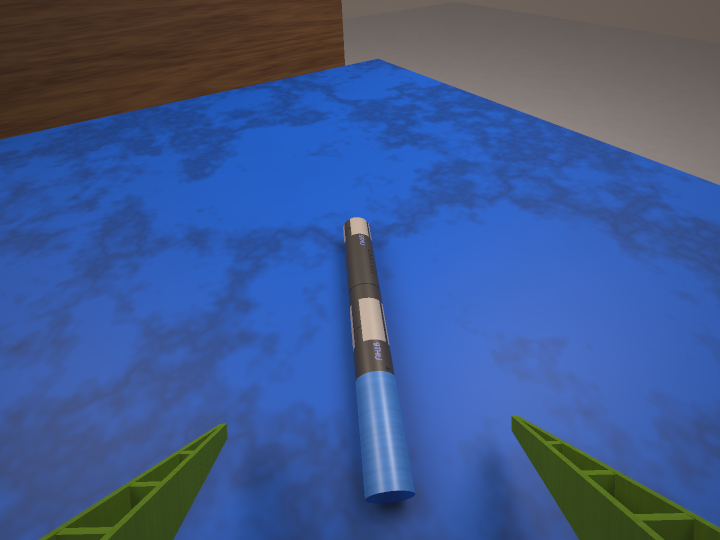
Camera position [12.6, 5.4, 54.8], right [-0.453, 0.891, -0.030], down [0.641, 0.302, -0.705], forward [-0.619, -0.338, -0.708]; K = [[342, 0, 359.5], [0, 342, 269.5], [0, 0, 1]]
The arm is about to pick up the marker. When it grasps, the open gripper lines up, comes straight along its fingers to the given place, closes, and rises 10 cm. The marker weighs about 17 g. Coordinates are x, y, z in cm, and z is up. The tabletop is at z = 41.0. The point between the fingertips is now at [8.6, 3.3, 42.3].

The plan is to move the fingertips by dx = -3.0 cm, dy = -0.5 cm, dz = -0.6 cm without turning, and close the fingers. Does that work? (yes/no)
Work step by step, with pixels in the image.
Open fingertips: [272, 365] and [508, 358]
Their height above the table: 0.7 cm
Way in: clear.
The fingers overlap it by 1.6 cm from their tips.
Width at the pads: 1.6 cm
Once gripped, the pads press on it about 5° from head-on.
Weight: about 17 g
Center of mass: [368, 321]
The pads can hold that.
Answer: yes
